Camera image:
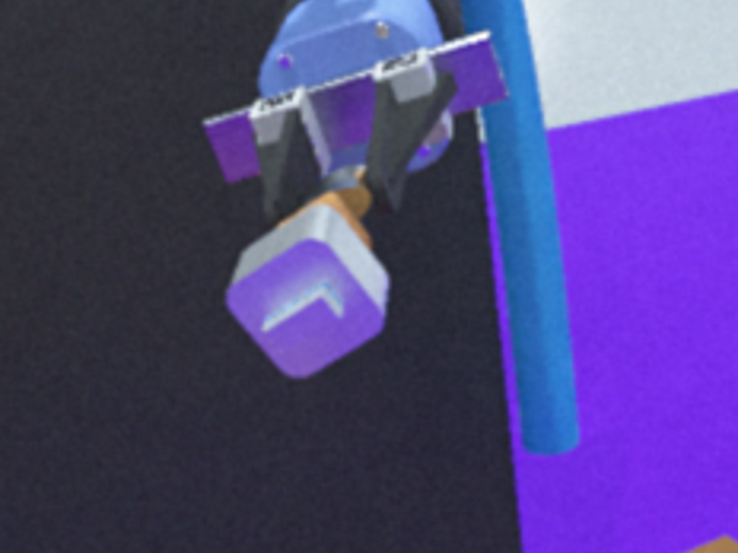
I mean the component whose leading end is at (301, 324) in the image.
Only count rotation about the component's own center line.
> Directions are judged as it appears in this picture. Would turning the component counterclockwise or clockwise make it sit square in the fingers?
clockwise
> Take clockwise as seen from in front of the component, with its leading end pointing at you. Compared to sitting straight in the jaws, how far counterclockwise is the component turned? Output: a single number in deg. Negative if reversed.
+17
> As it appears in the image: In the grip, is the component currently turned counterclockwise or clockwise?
counterclockwise
